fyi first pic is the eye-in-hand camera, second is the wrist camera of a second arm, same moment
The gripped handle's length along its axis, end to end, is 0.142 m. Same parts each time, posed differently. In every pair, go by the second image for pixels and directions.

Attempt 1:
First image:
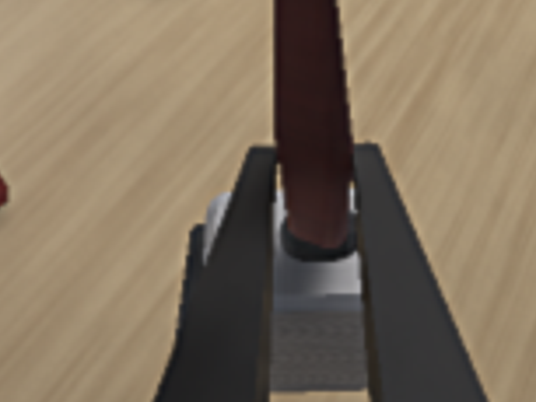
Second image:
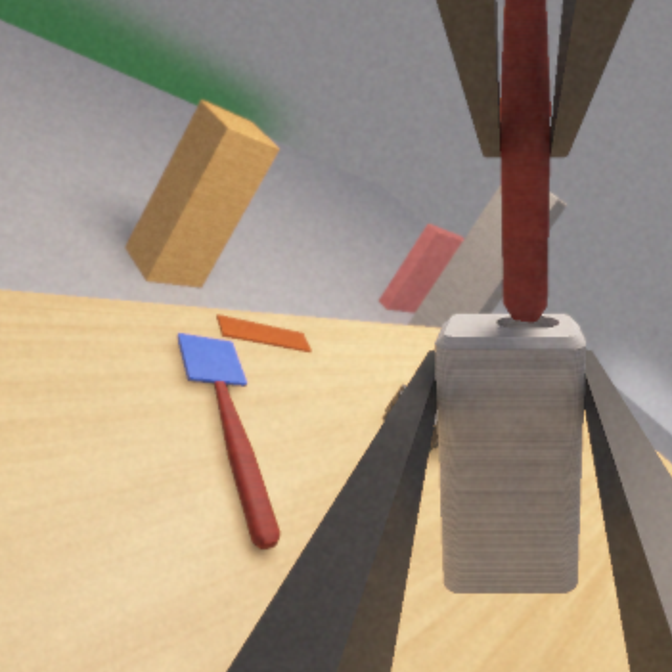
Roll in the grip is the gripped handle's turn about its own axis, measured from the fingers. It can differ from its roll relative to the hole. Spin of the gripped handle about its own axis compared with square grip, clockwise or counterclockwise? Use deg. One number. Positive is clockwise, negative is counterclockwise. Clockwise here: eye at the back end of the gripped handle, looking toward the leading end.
23

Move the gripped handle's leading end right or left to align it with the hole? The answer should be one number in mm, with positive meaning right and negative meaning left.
1

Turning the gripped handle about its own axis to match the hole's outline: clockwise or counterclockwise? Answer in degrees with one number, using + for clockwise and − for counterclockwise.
-23
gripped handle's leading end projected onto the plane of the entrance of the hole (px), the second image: (525, 322)
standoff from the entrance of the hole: 1 mm

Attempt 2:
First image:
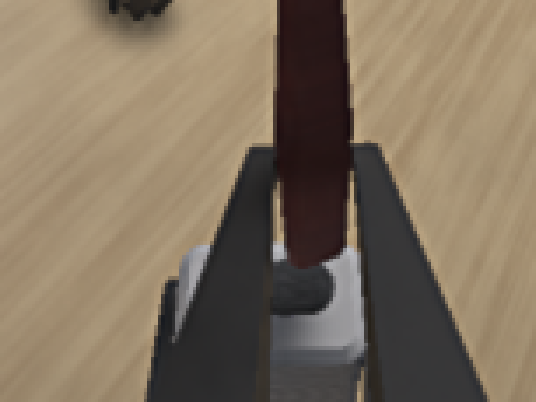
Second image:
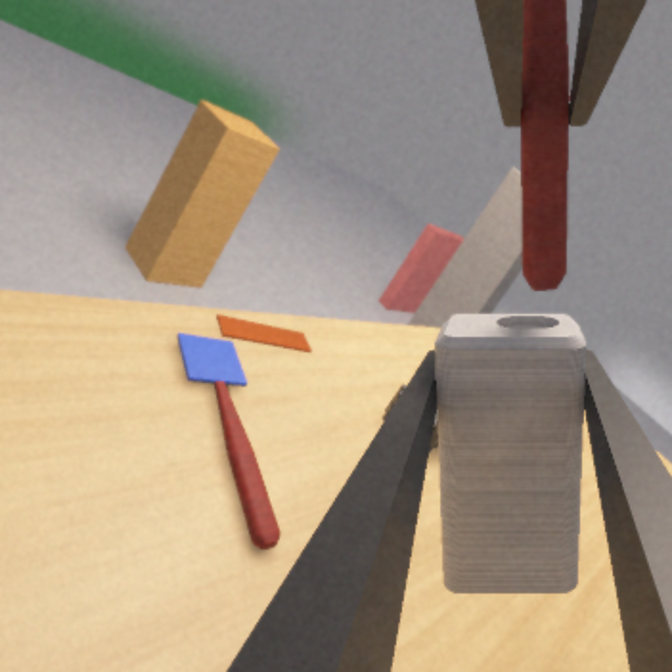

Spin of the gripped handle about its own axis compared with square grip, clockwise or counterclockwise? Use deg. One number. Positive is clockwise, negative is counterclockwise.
-19

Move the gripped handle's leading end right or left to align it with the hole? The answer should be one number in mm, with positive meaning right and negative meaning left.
-4

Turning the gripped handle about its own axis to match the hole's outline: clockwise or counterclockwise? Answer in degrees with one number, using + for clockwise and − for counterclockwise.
19
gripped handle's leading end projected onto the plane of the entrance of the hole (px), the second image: (544, 318)
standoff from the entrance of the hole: 8 mm
